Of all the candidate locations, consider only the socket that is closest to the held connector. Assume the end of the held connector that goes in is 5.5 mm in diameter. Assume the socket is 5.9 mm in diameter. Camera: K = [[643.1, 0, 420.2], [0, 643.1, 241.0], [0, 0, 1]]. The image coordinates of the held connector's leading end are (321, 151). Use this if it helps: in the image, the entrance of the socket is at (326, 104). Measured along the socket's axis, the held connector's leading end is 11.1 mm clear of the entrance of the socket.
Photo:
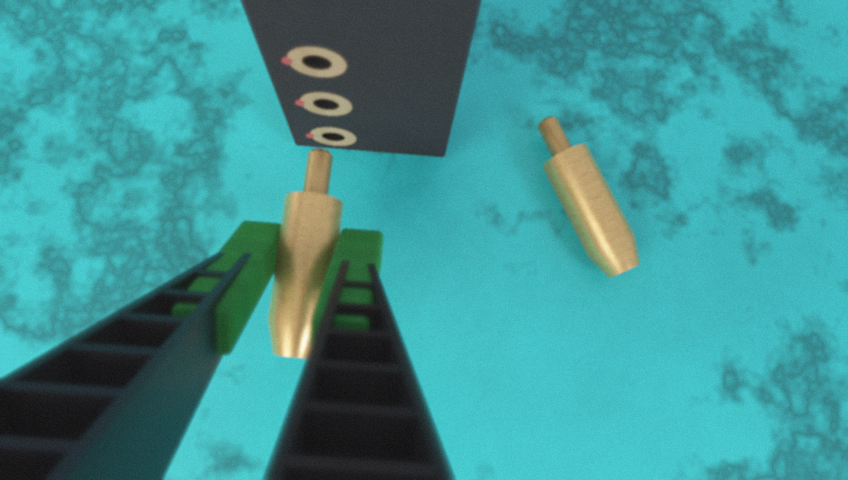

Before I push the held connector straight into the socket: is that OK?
Yes. It's lined up and straight, so slide it straight in.

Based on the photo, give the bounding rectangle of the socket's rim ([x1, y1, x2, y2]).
[312, 98, 339, 110]

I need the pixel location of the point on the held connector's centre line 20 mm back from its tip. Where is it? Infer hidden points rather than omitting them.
(309, 241)

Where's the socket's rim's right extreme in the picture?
(339, 106)

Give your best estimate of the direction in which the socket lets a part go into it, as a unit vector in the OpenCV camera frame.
[0.07, -0.97, 0.23]

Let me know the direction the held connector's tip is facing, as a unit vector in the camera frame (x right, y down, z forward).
[0.09, -0.97, 0.20]

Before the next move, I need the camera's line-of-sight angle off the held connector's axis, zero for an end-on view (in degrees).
71

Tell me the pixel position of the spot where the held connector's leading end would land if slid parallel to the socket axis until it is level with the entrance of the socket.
(326, 104)

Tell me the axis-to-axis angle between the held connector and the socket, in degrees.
2
